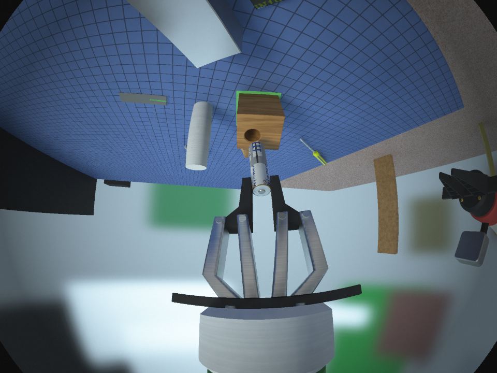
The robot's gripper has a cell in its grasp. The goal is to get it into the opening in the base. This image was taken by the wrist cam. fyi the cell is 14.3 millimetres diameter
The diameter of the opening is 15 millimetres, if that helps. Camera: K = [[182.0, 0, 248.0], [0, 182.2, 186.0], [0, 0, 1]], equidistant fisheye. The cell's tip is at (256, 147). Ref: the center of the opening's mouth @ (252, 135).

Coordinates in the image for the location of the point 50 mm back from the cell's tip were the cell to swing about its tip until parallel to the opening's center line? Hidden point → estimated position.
(258, 191)

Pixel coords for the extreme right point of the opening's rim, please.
(260, 135)

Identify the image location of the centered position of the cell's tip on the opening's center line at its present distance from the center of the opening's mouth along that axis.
(252, 142)

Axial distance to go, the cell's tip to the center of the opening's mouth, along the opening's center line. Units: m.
0.0096 m

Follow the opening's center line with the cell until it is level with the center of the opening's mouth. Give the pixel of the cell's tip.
(256, 141)

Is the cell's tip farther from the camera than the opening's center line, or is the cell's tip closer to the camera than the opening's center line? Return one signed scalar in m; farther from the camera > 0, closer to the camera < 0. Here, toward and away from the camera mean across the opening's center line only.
0.0065

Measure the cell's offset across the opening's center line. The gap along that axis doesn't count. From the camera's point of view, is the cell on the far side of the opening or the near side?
The far side

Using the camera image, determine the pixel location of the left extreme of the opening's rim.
(244, 136)

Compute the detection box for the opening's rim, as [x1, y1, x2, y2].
[244, 129, 260, 142]

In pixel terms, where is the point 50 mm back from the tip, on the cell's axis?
(261, 190)

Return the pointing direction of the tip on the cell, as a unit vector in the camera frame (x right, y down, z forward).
[-0.05, -0.78, 0.63]

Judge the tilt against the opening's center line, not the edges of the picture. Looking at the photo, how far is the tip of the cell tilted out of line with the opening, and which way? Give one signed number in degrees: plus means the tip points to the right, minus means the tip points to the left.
-3°
